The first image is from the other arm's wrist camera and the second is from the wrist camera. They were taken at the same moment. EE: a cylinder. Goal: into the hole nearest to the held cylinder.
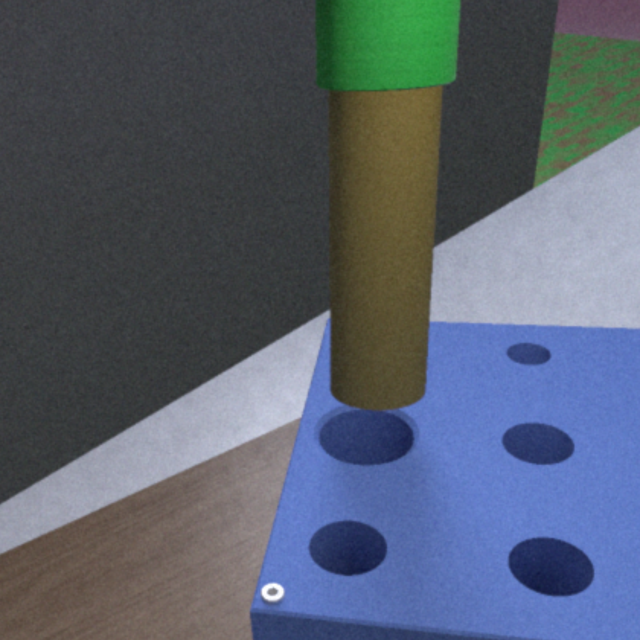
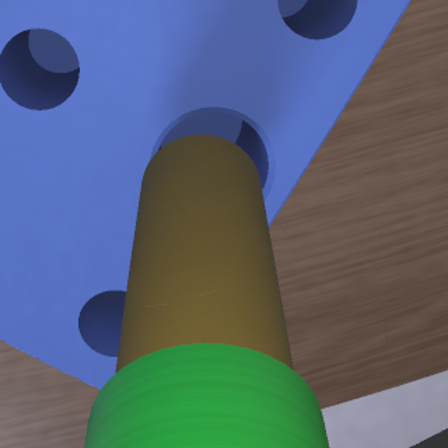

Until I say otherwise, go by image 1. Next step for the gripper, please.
Tilt the cylinder's tail end 9° toward the viewer, pivoting on its tip. Move the cylinder 4 mm to the left and 3 mm toward the viewer. Then push it straight in.
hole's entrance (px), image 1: (366, 432)
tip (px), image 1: (377, 389)
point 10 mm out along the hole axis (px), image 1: (366, 408)
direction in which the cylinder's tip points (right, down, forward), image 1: [0.05, 0.88, 0.48]
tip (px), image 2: (201, 190)
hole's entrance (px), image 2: (212, 169)
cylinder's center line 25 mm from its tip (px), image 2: (201, 235)
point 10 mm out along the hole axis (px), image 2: (216, 179)
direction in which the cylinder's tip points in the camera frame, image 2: [-0.05, -0.31, 0.95]
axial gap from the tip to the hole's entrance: 16 mm
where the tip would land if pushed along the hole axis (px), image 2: (196, 173)
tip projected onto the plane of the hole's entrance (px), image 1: (376, 427)
